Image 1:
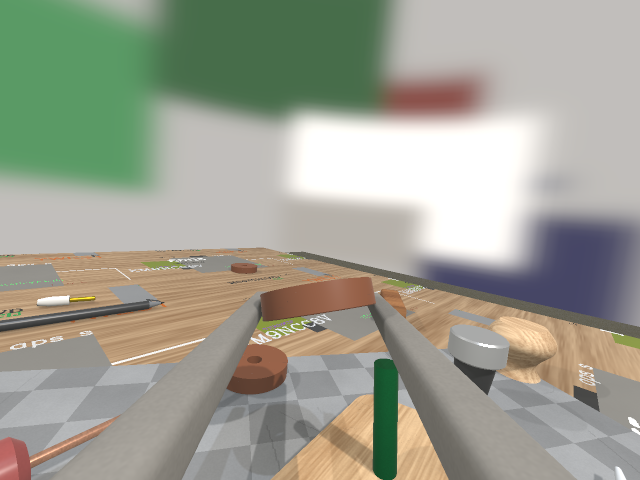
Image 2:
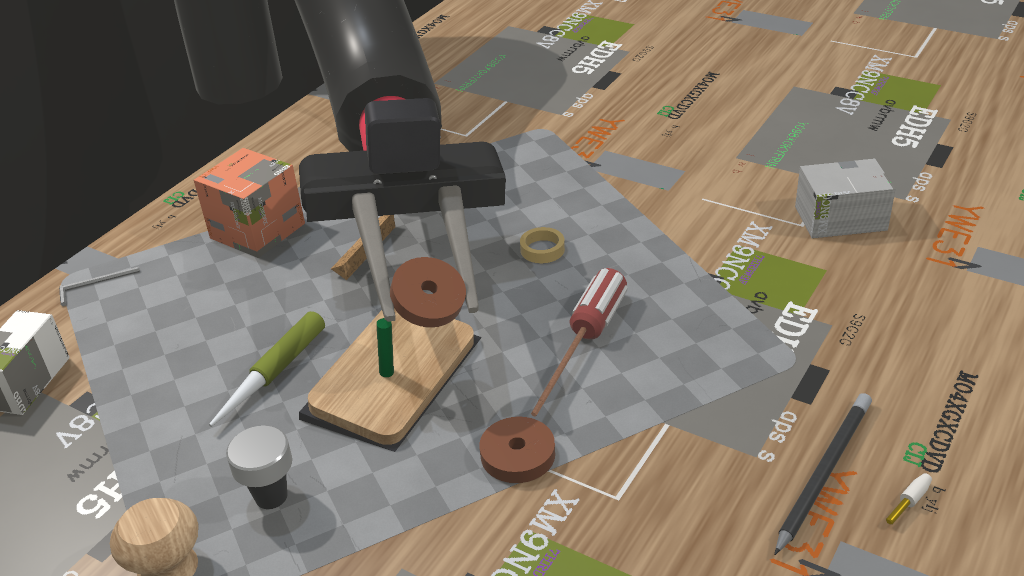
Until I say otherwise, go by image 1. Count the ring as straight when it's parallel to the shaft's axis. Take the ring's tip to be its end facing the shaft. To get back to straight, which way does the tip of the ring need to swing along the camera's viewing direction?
Away from the camera

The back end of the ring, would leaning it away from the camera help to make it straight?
No

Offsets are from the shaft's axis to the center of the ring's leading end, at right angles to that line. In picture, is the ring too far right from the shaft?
No

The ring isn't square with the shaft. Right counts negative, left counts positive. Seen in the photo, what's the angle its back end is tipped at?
11°

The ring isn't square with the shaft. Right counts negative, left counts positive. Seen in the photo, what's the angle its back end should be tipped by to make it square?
-11°

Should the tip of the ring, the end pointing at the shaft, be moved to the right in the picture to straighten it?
No
